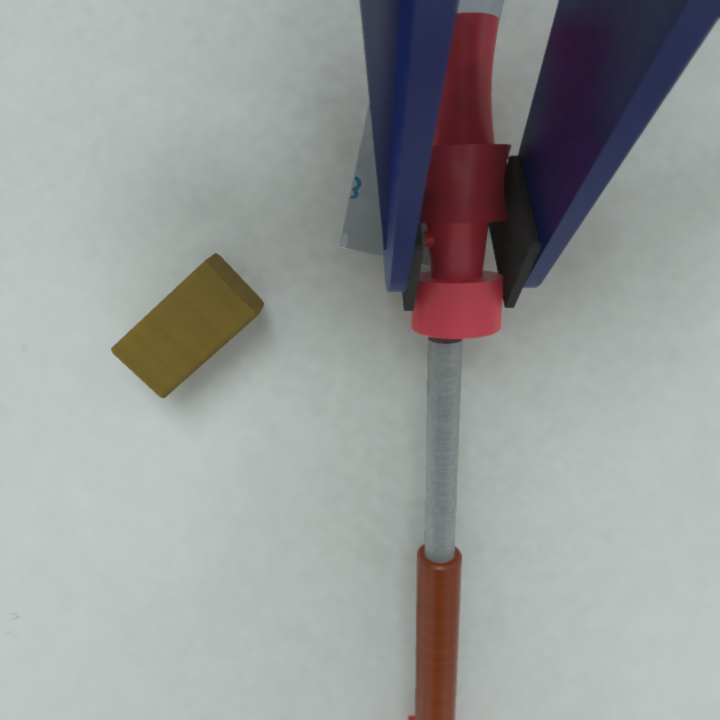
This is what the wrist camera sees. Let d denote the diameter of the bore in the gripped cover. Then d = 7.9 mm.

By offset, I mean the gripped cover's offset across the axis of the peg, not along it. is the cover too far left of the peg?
no
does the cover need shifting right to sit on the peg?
no
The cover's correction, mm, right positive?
-2.1 mm
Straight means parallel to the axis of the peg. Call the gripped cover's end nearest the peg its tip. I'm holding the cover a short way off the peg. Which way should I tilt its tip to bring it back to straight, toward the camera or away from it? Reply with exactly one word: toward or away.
away
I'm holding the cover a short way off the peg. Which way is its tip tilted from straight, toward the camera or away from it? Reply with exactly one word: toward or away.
toward
